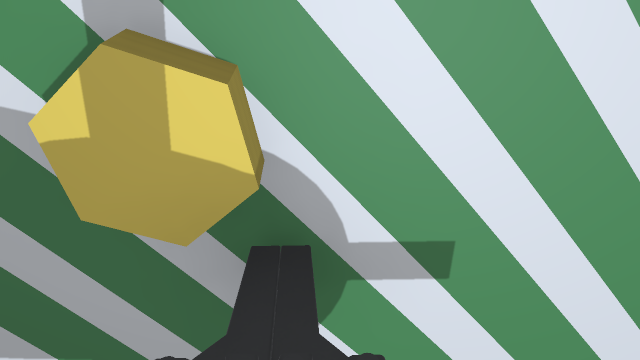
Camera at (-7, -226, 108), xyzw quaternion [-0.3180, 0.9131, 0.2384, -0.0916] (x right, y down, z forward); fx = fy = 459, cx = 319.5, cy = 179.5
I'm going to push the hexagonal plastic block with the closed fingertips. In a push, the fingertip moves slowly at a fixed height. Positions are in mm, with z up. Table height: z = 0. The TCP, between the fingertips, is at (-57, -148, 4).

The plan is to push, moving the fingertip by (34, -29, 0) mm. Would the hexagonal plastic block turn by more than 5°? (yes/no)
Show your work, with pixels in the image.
The push goes from (282, 274) to (241, 138).
In the image, it goes mostly up.
The center of mass is at (158, 143). Projected to the push's height, it's at (161, 138).
The push's line passes right of the center of mass.
Pushing up, right of the center of mass, turns it counterclockwise.
Answer: yes
